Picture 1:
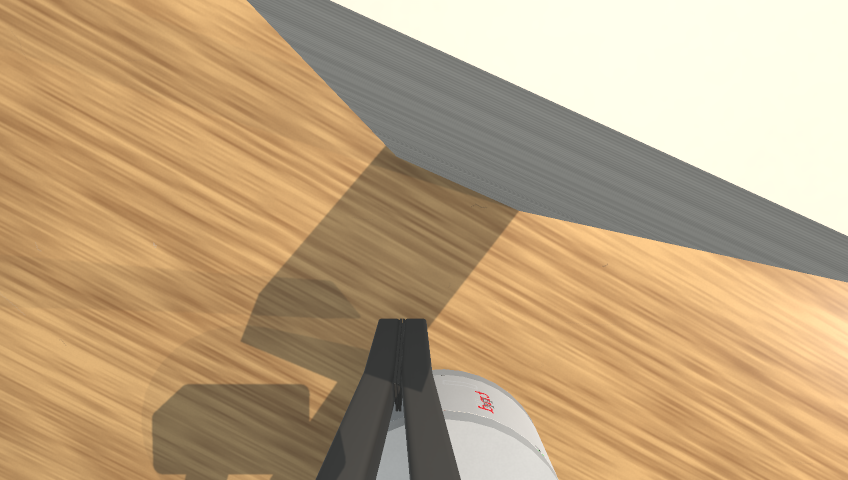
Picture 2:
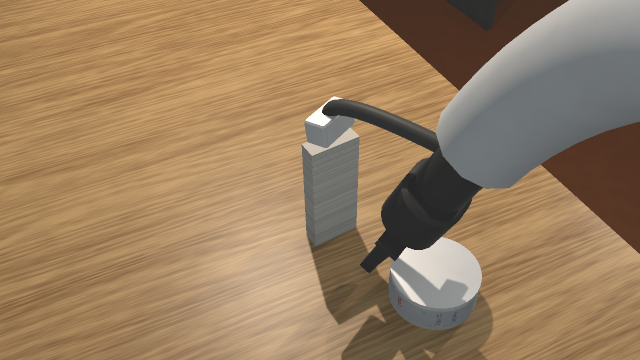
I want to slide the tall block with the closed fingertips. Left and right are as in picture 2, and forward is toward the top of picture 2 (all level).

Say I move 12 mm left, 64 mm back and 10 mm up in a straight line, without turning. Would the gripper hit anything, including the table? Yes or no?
No
